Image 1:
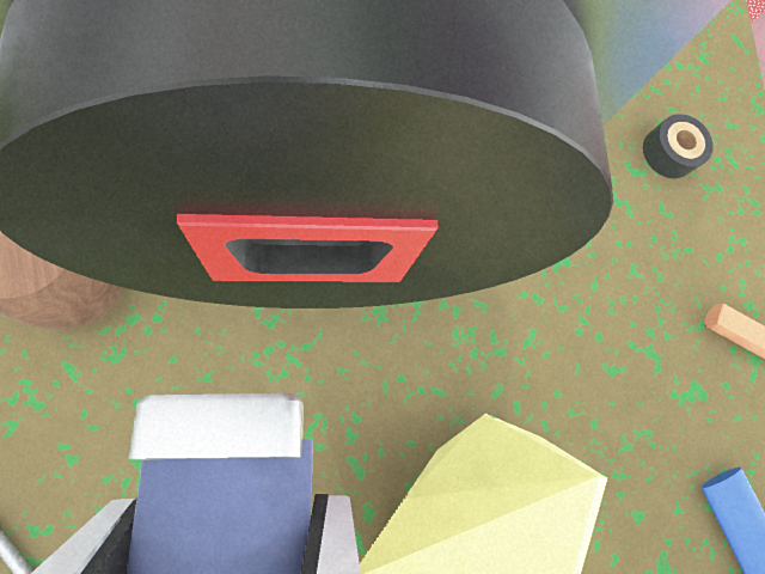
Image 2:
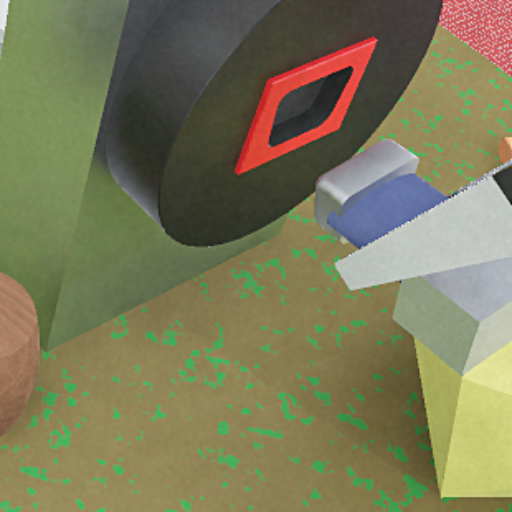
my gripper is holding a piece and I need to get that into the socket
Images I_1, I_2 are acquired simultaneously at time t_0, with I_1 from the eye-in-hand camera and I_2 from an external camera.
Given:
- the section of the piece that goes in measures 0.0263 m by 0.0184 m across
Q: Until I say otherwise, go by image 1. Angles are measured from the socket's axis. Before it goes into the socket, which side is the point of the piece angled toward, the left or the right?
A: It's angled toward the right.
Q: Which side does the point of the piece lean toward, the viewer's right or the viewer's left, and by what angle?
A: The viewer's right, 3°
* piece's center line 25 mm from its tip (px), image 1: (218, 564)
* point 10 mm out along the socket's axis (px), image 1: (310, 310)
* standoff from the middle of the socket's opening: 26.4 mm
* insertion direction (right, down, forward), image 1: [-0.04, -0.97, 0.25]
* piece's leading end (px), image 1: (233, 402)
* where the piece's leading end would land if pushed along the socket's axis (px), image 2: (275, 119)
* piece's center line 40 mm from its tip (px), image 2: (478, 279)
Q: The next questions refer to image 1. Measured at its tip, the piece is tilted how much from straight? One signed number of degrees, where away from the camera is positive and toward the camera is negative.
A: +6°
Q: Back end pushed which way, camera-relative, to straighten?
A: Away from the camera.
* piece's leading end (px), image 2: (348, 181)
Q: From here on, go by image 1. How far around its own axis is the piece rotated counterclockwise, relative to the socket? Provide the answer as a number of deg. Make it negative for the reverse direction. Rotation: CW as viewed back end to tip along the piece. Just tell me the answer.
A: 10
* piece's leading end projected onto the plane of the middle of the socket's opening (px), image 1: (238, 256)
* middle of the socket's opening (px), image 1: (310, 258)
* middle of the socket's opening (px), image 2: (308, 108)
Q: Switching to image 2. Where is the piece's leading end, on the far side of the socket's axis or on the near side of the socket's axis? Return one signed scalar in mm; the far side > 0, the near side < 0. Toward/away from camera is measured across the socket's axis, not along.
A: -10.7
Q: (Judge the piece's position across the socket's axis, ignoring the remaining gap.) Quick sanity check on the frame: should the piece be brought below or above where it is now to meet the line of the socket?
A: Above
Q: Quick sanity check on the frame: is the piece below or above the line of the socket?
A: Below
